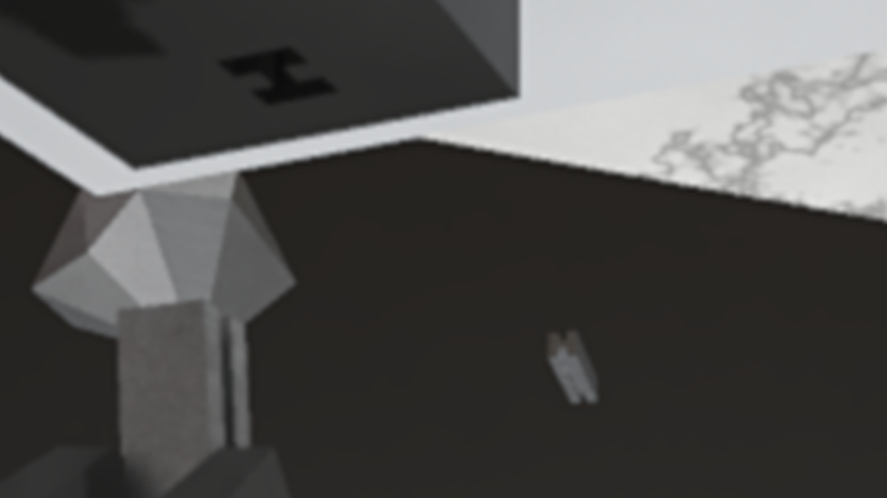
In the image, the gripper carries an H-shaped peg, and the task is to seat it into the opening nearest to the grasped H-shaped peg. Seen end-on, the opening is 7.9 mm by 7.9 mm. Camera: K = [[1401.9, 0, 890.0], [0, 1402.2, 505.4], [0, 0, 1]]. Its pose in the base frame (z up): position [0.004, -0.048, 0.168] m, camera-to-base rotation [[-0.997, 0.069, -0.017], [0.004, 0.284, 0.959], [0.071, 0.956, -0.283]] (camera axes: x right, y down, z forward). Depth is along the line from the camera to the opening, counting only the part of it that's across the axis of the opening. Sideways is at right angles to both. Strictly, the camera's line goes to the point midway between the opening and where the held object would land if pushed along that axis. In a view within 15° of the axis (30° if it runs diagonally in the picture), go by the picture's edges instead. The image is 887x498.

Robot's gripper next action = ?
Swing the H-shaped peg's rear end 6° to the left and 4° toward the viewer, pivoting on its leading end. Roll it 11° anticlockwise, as seen from its rear end. Move the H-shaped peg 6.6 mm to the right and 4.8 mm toward the viewer. Then push it straight in.
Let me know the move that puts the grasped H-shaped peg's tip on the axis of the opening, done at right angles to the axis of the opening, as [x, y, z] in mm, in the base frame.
[-8.1, -1.4, 0.0]
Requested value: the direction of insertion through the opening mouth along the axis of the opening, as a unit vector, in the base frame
[0.00, 0.00, -1.00]
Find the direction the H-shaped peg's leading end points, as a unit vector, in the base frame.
[0.05, -0.11, -0.99]
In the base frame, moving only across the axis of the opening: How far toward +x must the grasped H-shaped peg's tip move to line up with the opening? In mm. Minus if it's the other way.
-8.1
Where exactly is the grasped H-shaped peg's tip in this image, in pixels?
(182, 317)
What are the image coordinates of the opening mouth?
(278, 77)
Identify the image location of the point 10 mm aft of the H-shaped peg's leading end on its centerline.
(186, 423)
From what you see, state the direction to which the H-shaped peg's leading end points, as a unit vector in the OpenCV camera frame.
[-0.12, -0.98, 0.17]
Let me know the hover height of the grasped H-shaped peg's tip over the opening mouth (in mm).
23.6
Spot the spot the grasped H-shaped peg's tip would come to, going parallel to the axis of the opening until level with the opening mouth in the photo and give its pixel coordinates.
(200, 90)
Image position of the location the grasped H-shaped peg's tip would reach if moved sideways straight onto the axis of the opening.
(264, 304)
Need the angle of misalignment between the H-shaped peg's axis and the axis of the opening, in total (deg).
7
